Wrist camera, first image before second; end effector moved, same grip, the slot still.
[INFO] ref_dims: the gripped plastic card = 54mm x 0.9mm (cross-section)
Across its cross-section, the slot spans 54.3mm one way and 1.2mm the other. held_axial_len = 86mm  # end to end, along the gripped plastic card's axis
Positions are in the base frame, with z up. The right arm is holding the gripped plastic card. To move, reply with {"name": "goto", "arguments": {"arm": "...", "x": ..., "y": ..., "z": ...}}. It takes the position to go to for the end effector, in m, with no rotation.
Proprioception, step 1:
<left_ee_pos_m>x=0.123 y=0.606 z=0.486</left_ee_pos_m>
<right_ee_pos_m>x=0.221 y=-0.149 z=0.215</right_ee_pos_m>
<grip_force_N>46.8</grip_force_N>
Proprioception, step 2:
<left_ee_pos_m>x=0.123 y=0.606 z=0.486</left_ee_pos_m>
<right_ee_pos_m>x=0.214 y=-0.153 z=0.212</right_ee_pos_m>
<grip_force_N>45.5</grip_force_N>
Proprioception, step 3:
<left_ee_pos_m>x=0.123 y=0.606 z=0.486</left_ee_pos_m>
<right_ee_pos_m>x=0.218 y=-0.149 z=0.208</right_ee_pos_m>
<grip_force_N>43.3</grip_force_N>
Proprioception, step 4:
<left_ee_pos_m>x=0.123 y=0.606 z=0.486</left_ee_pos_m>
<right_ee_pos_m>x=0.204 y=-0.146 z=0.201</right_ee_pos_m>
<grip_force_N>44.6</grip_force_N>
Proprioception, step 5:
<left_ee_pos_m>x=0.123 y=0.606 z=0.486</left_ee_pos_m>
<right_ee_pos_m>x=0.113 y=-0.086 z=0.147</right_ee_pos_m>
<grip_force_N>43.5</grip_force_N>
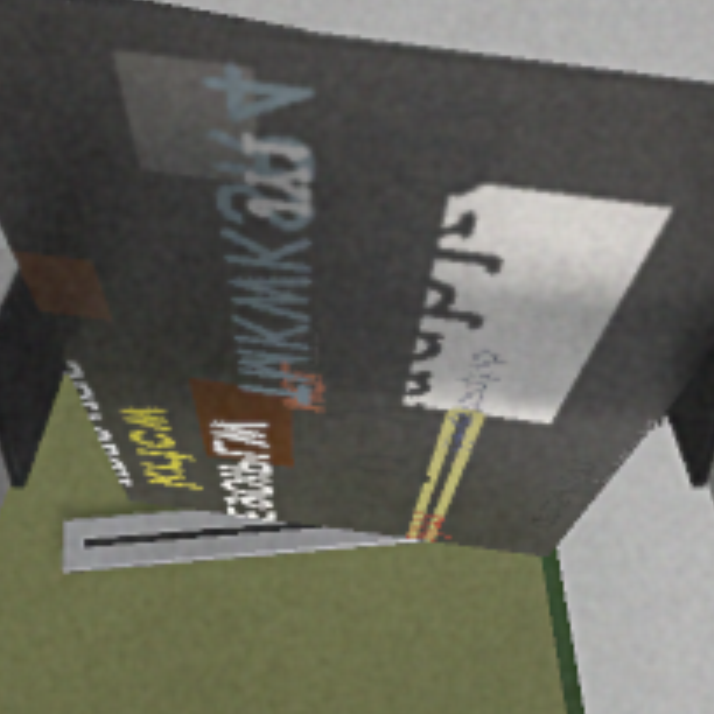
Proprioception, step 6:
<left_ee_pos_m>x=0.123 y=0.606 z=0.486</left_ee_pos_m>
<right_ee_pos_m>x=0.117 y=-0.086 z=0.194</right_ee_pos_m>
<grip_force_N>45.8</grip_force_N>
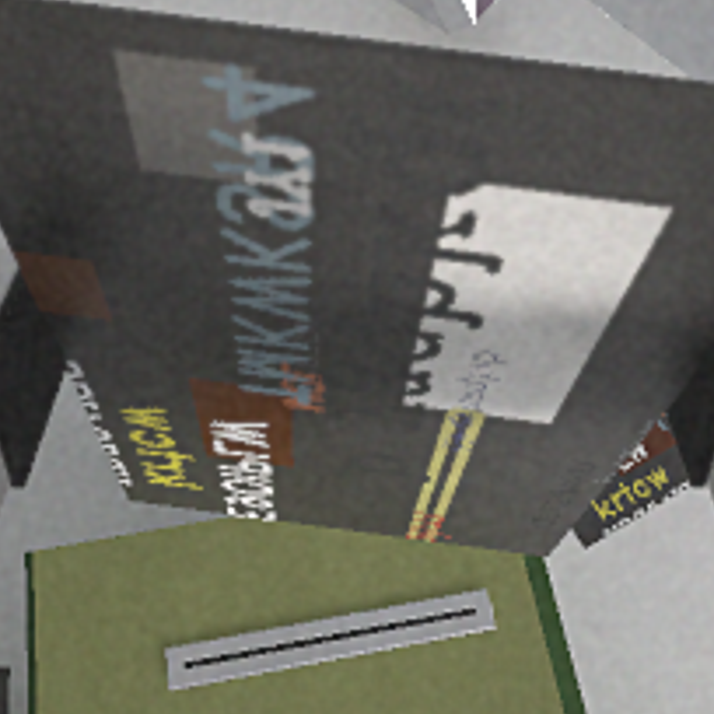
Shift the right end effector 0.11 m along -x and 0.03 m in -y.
{"name": "goto", "arguments": {"arm": "right", "x": 0.007, "y": -0.116, "z": 0.194}}
